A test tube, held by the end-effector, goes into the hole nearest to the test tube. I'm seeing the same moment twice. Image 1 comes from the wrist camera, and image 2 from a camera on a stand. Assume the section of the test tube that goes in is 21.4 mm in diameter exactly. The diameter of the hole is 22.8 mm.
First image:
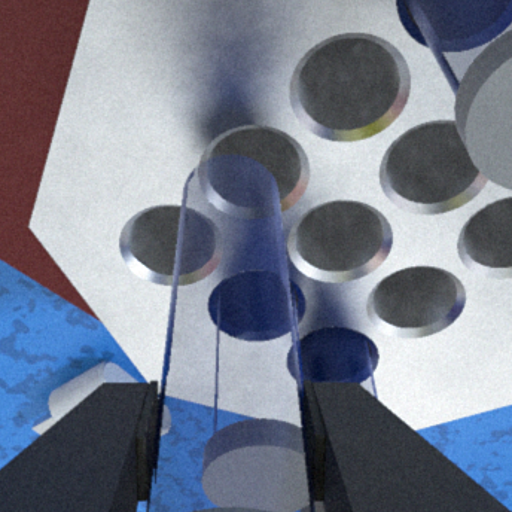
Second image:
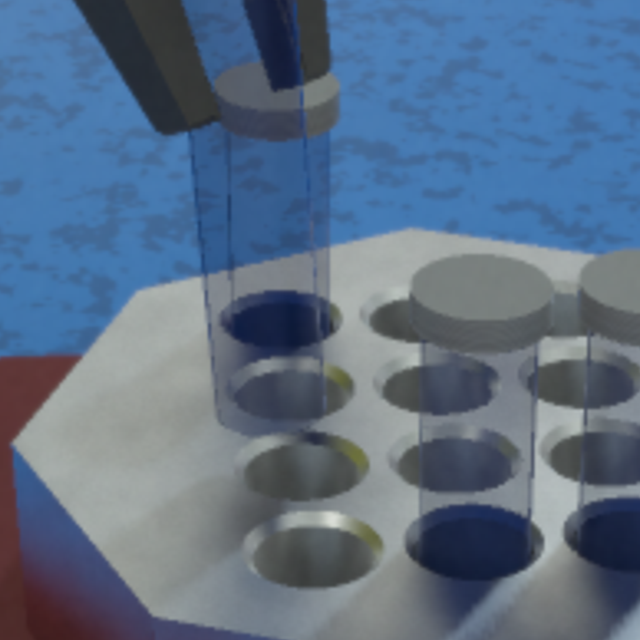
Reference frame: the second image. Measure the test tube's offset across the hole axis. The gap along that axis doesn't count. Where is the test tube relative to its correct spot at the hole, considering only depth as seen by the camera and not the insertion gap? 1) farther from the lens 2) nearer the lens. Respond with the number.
2

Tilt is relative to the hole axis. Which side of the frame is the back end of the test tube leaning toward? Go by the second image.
Left

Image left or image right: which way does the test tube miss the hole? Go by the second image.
Image left

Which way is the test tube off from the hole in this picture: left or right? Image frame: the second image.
left

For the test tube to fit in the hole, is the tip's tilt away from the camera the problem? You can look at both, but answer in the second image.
No

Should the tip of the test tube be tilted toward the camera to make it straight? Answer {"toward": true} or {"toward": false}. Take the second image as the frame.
{"toward": false}
